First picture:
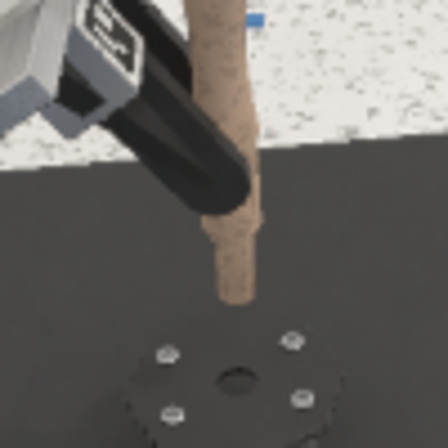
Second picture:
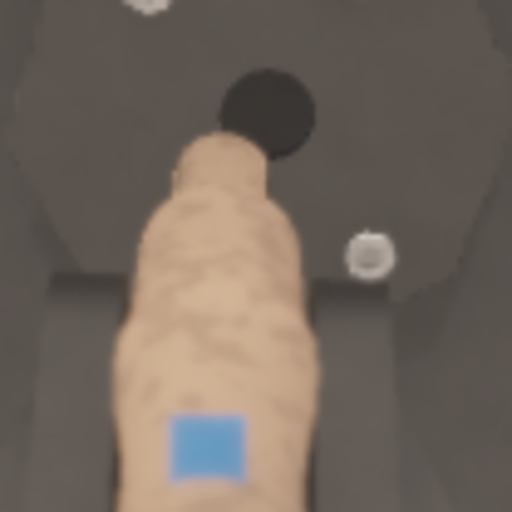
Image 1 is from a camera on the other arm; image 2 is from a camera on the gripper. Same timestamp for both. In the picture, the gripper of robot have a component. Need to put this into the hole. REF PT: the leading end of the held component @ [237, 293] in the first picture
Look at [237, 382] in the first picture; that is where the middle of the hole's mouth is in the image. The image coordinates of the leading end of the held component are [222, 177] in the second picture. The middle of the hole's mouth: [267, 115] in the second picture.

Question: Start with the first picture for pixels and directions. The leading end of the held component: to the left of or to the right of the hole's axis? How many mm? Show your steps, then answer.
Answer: Tip at [237, 293], hole at [237, 382]
Gap along the axis ≈ 21.2 mm
Pushed straight in, it lands at [243, 369]
Its miss has a component of 6.6 px to the right
Scale that way ≈ 4.67 px/mm
Offset = 6.6 / 4.67 = 1.4 mm
So: Right, 1.4 mm

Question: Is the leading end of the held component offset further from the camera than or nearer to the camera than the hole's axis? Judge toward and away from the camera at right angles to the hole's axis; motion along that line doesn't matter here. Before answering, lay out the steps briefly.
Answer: The first picture: tip at [237, 293], hole at [237, 382]
The second picture: tip at [222, 177], hole at [267, 115]
Let g be the gap along the axis, d the offset away from the first picture's camera, and s the offset to the right in the first picture
s ≈ 1.4 mm
In the first picture it looks 18.2 mm out along the axis: 0.73 g + 0.68 d = 18.2
In the second picture it looks -3.9 mm across the axis (right is positive): -1.0 d + 0.02 s = -3.9
Solving: g = 21.3 mm, d = 3.9 mm
So: Further

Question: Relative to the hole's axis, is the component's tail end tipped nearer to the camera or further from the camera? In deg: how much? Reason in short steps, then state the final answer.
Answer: Tip at [237, 293]
50 mm back along its center line: [221, 84]
If it were straight, that would be at [221, 84]
The difference has a component of 0.0 px further from the camera
At about 2.82 px/mm, that's 0.0 / 2.82 = 0.0 mm
Its tail end leans asin(0.0 / 50) = 0° that way
So: 0°

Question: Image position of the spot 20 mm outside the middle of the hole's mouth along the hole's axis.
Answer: [231, 310]

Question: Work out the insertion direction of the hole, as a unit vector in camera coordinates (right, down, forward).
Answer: [0.03, 0.78, 0.62]

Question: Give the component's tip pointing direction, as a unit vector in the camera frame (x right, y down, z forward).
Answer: [0.03, 0.78, 0.62]

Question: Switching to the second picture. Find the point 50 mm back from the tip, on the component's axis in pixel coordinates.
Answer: [213, 455]

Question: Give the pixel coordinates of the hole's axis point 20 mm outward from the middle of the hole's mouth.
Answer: [270, 187]

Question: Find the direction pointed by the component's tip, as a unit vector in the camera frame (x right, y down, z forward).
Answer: [0.03, -0.42, 0.91]

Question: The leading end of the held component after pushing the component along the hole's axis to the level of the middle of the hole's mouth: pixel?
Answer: [224, 101]
